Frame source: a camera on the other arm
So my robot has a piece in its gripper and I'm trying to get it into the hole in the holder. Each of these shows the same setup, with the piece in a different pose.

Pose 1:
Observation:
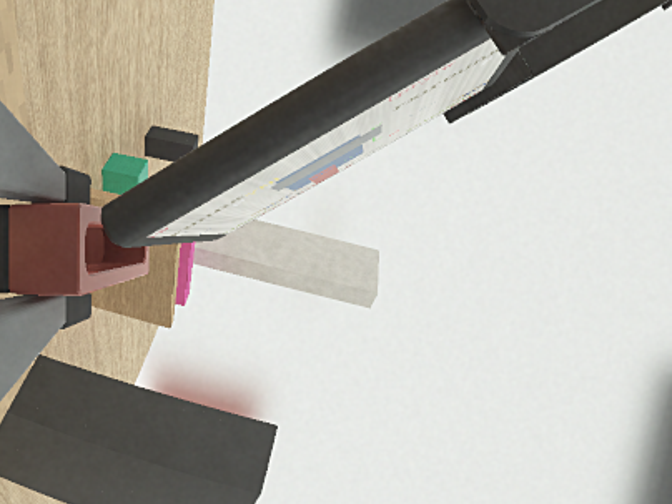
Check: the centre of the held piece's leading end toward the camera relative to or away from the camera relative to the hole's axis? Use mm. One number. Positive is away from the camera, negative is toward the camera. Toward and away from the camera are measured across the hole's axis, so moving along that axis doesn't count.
-11.7

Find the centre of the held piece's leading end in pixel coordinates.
(167, 228)

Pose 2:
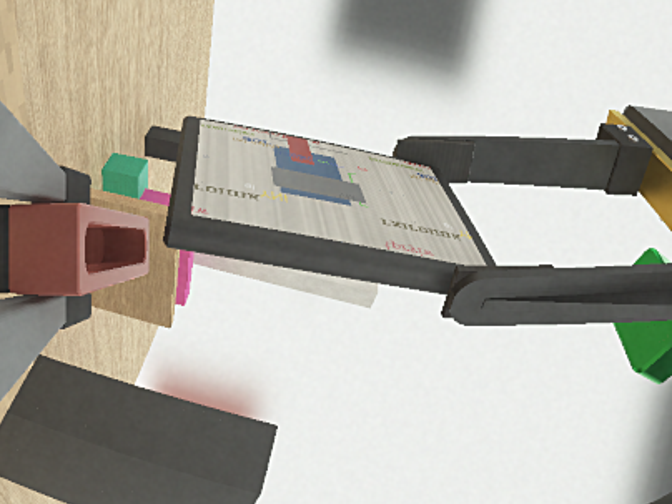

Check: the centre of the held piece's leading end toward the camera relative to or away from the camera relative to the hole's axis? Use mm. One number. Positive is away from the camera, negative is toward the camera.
10.5

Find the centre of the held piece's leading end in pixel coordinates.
(174, 170)

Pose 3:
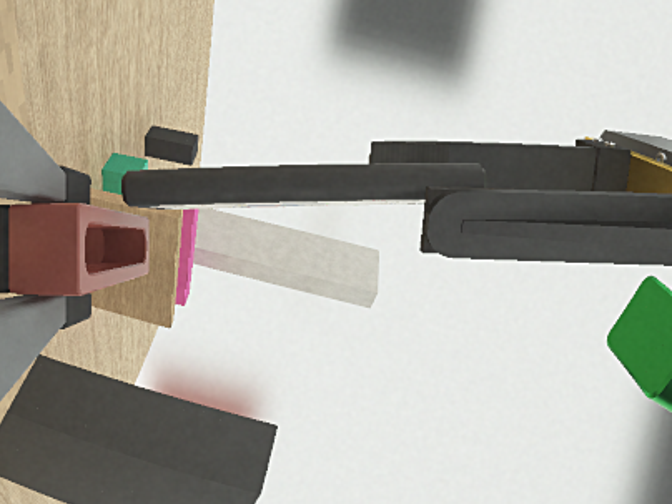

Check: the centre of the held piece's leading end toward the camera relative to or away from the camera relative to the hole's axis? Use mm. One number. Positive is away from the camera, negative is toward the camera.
19.5

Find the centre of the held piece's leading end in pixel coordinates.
(145, 193)

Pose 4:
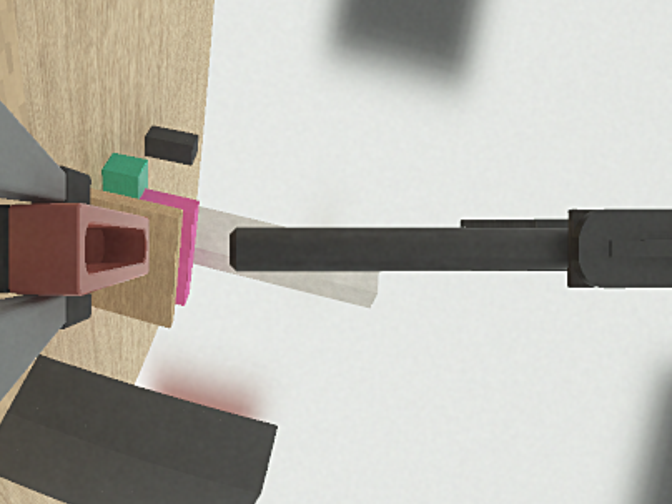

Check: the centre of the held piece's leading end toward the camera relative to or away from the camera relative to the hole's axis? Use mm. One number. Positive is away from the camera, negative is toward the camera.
0.0

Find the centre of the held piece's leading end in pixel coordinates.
(233, 247)

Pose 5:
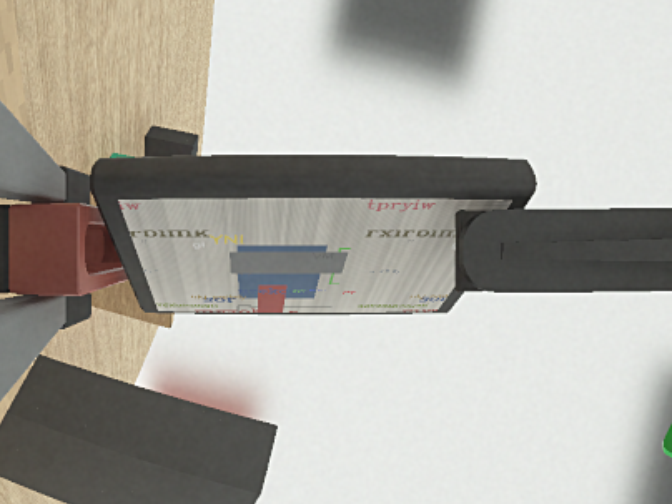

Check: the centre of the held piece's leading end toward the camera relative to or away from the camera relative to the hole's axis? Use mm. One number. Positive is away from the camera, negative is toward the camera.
-8.0

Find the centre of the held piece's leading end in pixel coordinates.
(121, 249)

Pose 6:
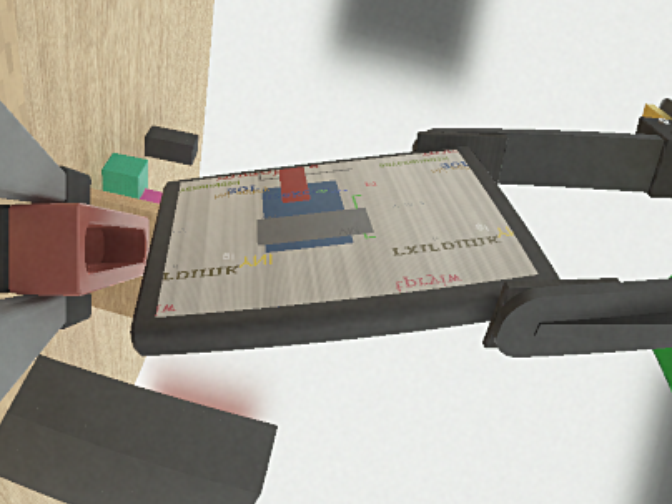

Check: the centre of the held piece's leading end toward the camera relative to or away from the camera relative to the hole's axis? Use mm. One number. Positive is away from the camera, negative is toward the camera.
-4.1

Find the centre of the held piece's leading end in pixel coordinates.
(152, 255)

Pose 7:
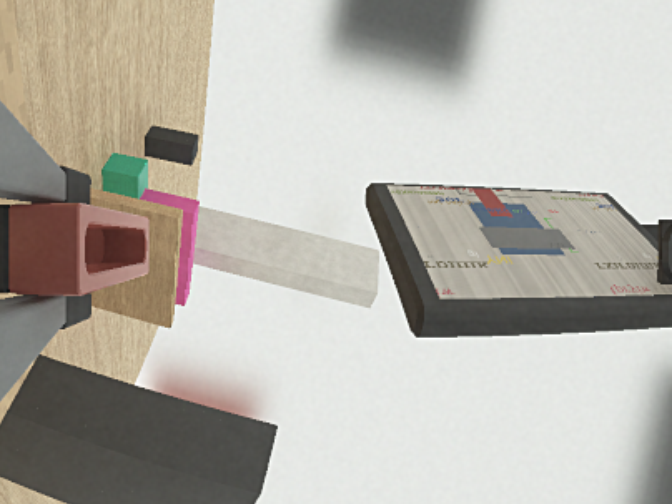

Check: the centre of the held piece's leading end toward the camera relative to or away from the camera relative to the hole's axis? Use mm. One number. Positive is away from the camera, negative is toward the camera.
0.0

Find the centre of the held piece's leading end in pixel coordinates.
(387, 247)

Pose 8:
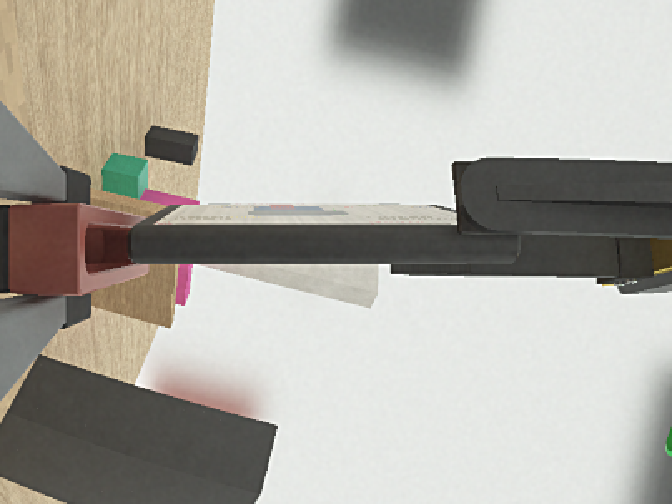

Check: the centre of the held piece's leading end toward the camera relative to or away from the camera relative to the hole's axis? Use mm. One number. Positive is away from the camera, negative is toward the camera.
9.2

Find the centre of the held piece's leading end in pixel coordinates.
(151, 228)
